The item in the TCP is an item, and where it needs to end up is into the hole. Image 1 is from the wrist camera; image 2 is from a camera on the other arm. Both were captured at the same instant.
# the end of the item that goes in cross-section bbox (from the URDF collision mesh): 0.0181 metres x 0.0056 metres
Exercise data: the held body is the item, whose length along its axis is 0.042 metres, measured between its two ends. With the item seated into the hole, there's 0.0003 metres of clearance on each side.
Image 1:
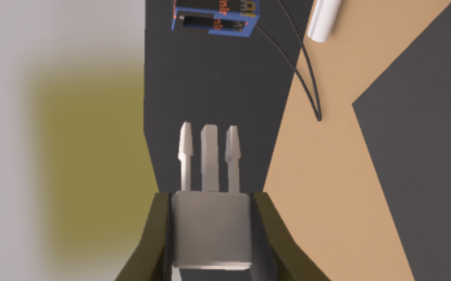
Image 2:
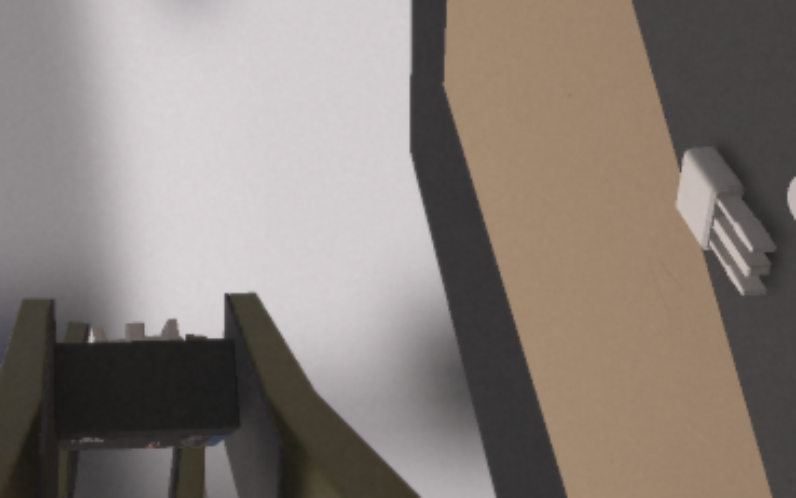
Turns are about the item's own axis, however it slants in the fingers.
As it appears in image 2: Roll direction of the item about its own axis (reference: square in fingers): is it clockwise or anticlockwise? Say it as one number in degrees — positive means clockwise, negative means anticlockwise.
-11
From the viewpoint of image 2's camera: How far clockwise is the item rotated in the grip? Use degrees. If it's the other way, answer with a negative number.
-11
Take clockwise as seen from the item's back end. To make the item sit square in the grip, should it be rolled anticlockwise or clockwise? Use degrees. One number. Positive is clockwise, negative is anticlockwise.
-11
